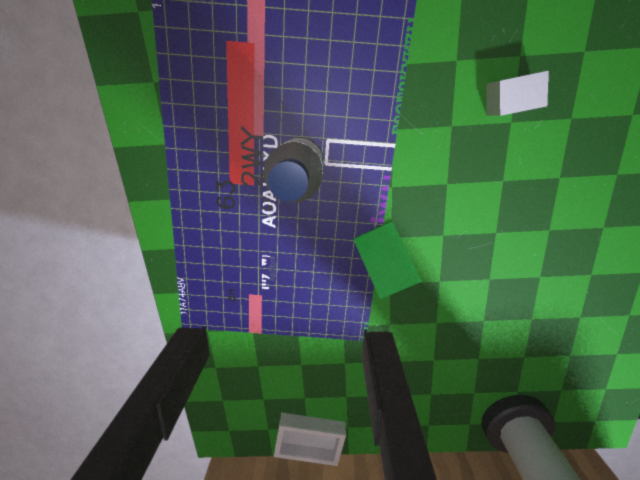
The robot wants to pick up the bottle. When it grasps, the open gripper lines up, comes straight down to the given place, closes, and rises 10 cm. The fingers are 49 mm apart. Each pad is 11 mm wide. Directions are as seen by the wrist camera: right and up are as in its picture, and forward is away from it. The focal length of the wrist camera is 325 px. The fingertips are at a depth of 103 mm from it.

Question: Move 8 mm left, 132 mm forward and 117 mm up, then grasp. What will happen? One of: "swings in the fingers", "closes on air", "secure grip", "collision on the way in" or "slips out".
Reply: closes on air
